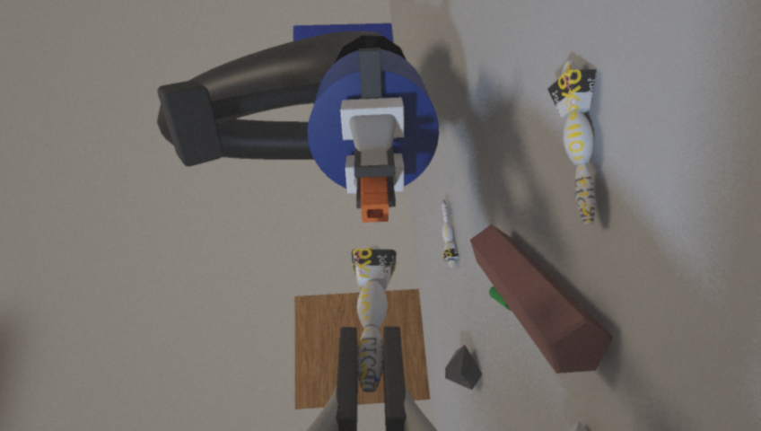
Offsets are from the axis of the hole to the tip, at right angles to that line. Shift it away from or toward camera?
Toward
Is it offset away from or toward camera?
Away
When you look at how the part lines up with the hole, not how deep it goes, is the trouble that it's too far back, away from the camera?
Yes
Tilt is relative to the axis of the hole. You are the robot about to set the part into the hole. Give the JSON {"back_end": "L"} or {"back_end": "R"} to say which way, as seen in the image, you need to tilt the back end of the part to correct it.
{"back_end": "R"}
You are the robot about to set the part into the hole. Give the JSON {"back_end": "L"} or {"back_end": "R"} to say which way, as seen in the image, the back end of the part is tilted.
{"back_end": "L"}
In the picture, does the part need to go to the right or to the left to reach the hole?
It needs to go to the right.
